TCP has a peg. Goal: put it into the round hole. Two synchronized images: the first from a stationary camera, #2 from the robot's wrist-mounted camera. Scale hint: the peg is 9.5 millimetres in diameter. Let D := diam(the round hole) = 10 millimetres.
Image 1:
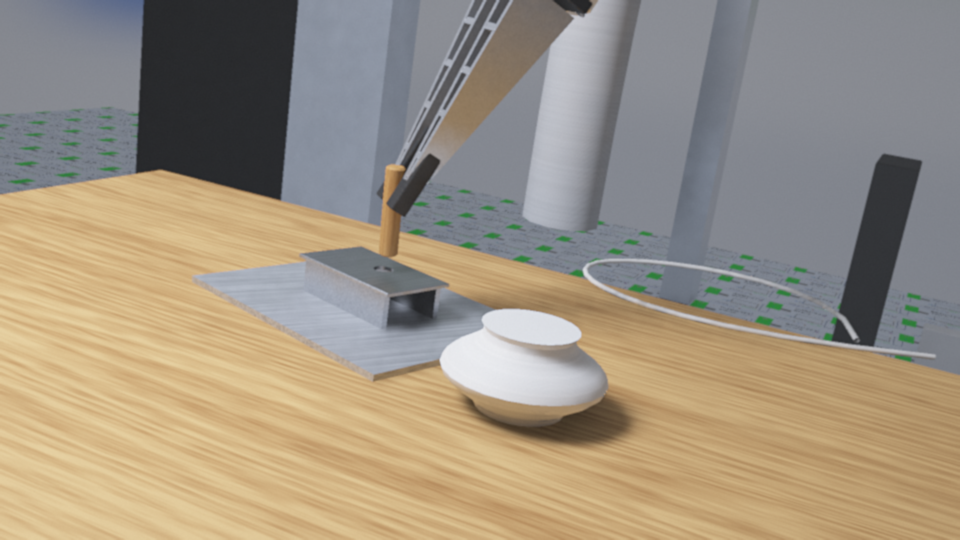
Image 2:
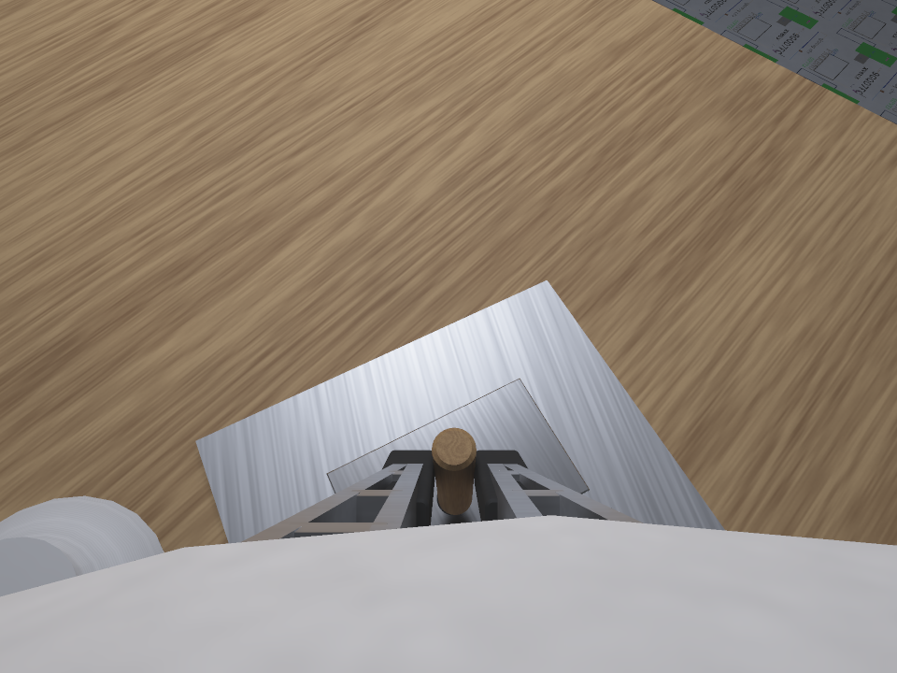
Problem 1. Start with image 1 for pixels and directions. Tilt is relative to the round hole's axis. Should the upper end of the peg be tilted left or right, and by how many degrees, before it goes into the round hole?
Right, 2 degrees
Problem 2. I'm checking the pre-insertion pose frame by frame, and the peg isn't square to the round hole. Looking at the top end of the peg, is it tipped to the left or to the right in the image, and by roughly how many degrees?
To the left, about 2°
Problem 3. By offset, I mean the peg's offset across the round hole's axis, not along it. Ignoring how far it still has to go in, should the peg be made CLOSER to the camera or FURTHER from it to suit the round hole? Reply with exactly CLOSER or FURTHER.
CLOSER
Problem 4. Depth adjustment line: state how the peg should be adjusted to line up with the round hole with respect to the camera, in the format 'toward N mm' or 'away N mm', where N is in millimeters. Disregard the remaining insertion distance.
toward 0.7 mm
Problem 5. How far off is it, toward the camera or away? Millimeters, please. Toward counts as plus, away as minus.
-0.7 mm
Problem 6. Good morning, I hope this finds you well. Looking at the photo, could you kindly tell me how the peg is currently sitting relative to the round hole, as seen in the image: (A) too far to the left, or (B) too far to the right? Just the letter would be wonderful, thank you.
B
